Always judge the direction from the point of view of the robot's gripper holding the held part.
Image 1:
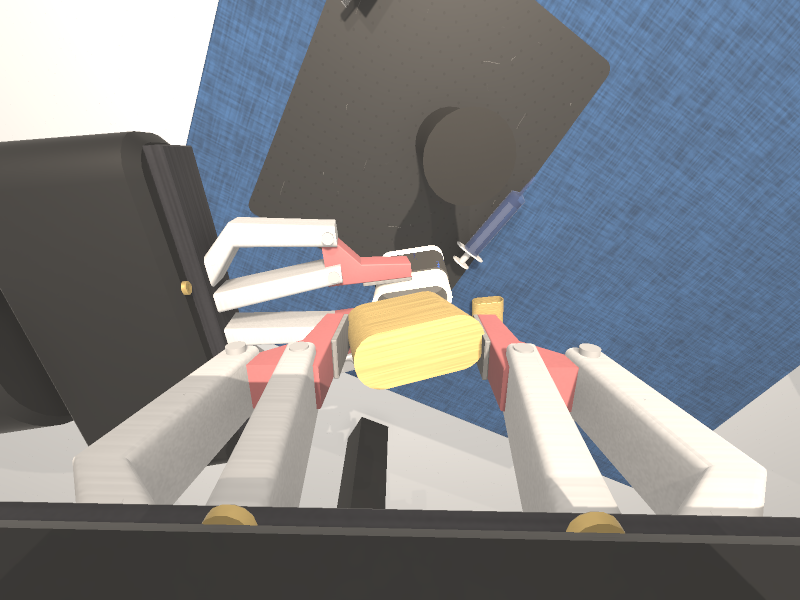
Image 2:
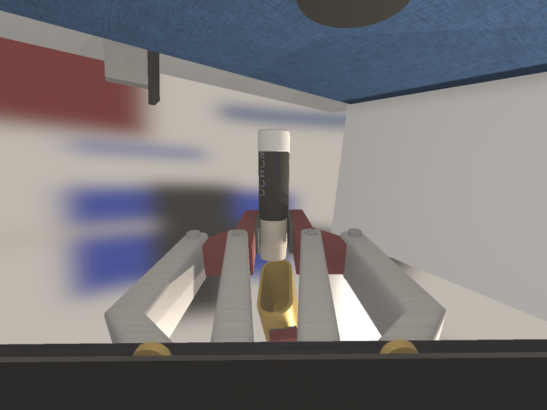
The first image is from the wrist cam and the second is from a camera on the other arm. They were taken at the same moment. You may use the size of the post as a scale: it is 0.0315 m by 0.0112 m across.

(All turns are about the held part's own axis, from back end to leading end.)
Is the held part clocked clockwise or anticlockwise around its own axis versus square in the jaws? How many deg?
9 degrees anticlockwise
